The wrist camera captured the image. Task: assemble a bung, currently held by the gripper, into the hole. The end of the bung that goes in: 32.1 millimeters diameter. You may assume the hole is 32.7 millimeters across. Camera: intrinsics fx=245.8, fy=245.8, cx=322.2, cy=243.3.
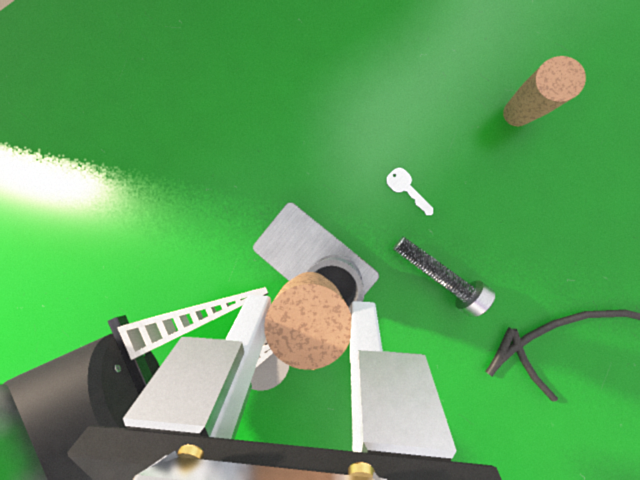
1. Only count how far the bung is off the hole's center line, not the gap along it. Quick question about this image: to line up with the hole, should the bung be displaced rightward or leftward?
It should be displaced rightward.
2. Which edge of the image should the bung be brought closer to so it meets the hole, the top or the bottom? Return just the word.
bottom
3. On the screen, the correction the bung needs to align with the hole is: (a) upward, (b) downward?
(b) downward
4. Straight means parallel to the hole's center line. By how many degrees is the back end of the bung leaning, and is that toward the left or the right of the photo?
8°, toward the right.
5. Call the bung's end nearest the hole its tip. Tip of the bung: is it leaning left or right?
Left.
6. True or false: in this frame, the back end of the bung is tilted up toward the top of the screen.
False
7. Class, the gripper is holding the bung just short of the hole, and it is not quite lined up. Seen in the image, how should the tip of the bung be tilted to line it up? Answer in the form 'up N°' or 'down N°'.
down 6°
